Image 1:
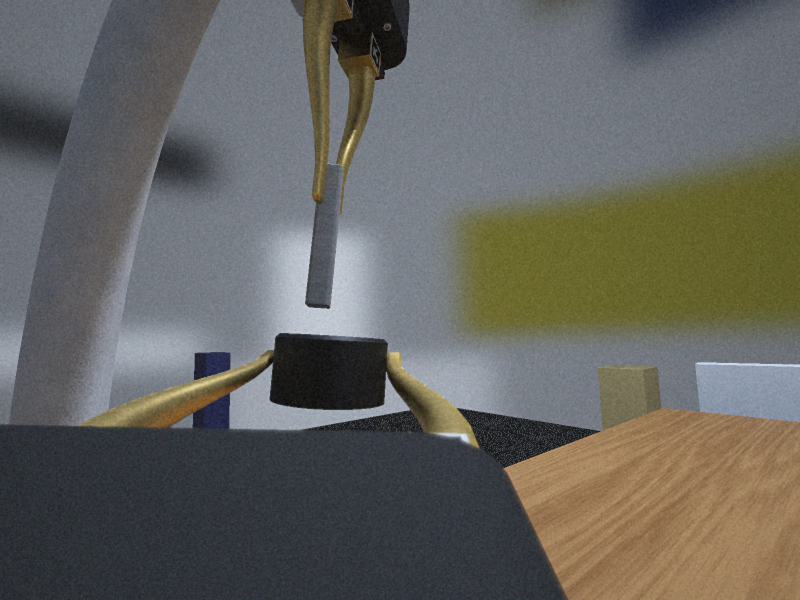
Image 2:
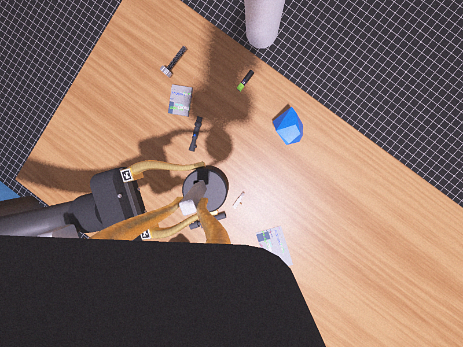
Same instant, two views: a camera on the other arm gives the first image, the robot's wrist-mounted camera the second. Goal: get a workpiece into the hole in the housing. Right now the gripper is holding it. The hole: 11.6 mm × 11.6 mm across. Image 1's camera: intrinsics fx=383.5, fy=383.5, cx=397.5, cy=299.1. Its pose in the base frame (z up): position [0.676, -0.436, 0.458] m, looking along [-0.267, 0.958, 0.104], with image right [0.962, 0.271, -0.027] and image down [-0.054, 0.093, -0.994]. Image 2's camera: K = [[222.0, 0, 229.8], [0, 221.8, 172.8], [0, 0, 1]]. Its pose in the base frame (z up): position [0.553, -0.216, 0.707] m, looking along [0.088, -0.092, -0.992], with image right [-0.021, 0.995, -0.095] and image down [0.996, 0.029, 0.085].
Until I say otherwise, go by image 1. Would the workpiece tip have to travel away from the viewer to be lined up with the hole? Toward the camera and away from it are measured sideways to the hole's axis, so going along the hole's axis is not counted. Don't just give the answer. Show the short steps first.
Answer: Image 1: tip at (317,306), hole at (314,335)
Image 2: tip at (200,186), hole at (199,185)
Let g be the gap along the axis, d the offset away from image 1's camera, and s the offset to the right in image 1
s ≈ 0.5 mm
In image 1 it looks 13.8 mm out along the axis: 1.0 g - 0.02 d = 13.8
In image 2 it looks -0.1 mm out along the axis: 0.29 g - 0.9 d + 0.34 s = -0.1
Solving: g = 13.9 mm, d = 4.8 mm
=> No

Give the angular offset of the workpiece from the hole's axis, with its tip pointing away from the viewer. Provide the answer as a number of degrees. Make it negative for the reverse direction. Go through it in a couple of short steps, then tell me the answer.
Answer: Tip at (317,306)
50 mm back along its center line: (328,208)
If it were straight, that would be at (326,206)
The difference has a component of 1.6 px away from the viewer
At about 0.68 px/mm, that's 1.6 / 0.68 = 2.4 mm
Its rear end leans asin(2.4 / 50) = 3° that way, so its tip points toward the viewer
=> -3

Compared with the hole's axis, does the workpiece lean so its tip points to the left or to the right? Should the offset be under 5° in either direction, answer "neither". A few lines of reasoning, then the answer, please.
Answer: Tip at (317,306)
50 mm back along its center line: (328,208)
If it were straight, that would be at (326,206)
The difference has a component of 2.1 px to the right
At about 2.04 px/mm, that's 2.1 / 2.04 = 1.0 mm
Its rear end leans asin(1.0 / 50) = 1° that way, so its tip points to the left
=> neither

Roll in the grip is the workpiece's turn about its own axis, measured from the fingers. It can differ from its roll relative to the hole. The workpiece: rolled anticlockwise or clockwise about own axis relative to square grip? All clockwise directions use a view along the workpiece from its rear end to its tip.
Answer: Anticlockwise

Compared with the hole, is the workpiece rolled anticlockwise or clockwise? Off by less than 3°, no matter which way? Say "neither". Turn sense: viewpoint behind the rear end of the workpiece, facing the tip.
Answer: Anticlockwise
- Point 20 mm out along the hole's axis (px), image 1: (318,292)
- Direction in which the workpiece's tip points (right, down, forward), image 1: [-0.07, 0.98, -0.17]
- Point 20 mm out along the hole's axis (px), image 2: (195,189)
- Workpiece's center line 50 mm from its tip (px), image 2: (192,199)
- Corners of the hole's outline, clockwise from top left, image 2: (193,181), (203,179), (204,189), (194,190)
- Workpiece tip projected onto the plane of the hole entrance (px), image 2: (203,184)
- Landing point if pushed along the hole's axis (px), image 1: (315,335)
